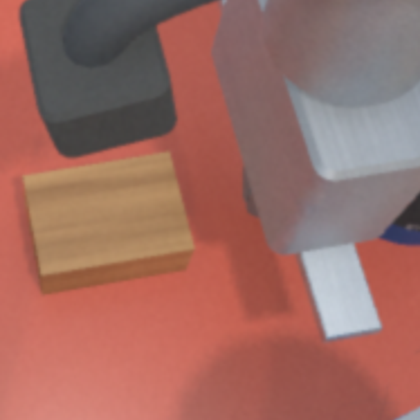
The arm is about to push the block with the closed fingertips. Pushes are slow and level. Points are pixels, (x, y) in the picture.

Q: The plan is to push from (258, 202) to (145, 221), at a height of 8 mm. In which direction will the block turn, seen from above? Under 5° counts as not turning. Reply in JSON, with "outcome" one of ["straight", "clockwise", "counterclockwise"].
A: {"outcome": "straight"}
